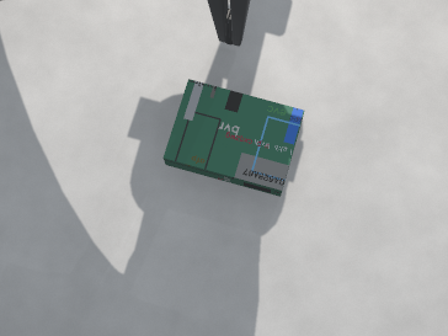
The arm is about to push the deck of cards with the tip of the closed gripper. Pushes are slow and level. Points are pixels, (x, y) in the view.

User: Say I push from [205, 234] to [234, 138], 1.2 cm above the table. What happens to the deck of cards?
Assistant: It slides along with almost no turn.

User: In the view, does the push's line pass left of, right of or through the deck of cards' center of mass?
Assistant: Through it

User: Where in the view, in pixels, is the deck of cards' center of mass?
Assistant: [234, 137]

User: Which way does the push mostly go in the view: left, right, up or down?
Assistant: up
